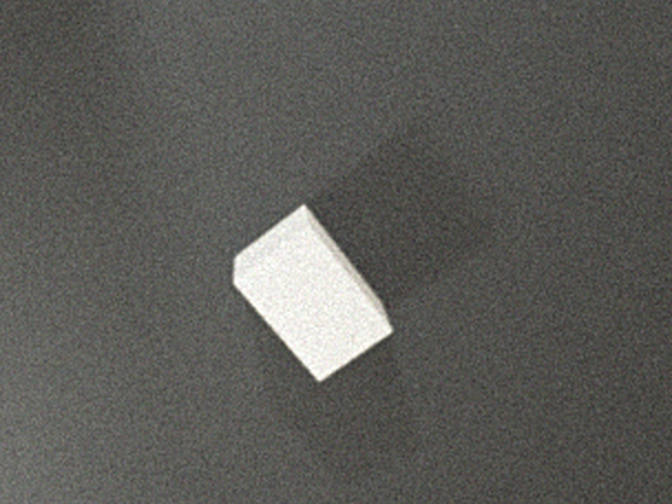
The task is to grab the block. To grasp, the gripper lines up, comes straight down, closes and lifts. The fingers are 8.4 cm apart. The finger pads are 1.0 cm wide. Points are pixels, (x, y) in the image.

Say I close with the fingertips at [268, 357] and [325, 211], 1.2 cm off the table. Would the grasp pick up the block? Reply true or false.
true
